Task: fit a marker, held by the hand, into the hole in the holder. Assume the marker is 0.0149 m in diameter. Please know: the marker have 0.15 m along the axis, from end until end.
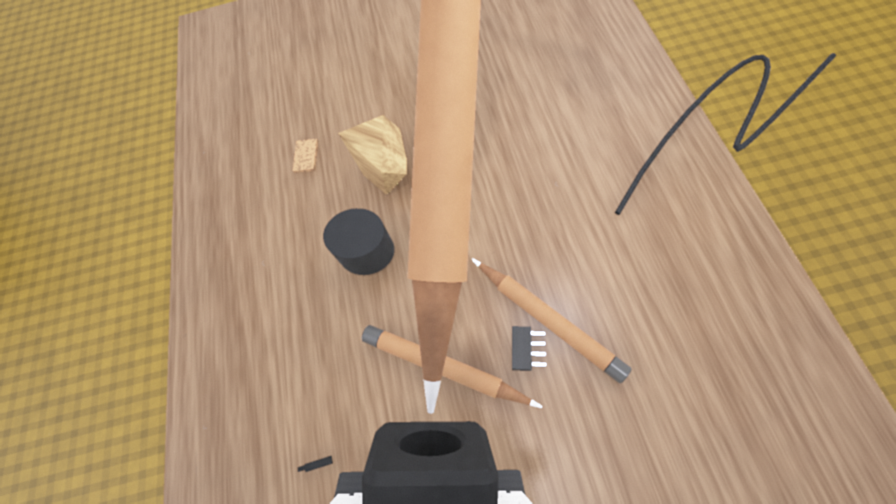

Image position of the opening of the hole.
(430, 438)

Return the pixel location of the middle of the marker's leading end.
(430, 412)

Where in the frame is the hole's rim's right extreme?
(461, 438)

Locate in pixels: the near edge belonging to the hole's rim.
(430, 453)

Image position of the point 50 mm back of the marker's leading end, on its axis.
(440, 214)

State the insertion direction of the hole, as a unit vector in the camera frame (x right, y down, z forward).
[-0.01, 1.00, 0.02]

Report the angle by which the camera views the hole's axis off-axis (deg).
66 deg

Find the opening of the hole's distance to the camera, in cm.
12.0 cm

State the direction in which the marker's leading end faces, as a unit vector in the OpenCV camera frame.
[-0.05, 1.00, 0.01]

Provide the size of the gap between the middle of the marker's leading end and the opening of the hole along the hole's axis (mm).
5.8 mm

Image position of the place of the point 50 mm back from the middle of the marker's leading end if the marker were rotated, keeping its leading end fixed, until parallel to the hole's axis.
(431, 213)

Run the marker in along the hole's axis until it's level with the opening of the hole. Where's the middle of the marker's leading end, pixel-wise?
(430, 434)

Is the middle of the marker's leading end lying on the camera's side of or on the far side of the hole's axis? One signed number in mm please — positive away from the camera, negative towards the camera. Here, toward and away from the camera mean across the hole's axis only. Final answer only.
2.2

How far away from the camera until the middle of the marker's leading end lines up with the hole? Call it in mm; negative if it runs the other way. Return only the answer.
-2.2

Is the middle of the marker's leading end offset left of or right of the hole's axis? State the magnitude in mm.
0.0 mm

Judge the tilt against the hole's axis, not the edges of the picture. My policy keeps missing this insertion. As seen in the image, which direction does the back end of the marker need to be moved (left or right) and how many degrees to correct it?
Left, 2 degrees

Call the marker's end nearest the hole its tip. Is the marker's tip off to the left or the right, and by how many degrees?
The left, 2°

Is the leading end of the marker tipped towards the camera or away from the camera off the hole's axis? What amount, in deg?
0 deg

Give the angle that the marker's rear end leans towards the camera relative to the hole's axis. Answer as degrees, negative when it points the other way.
0

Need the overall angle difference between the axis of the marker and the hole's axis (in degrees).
2 deg
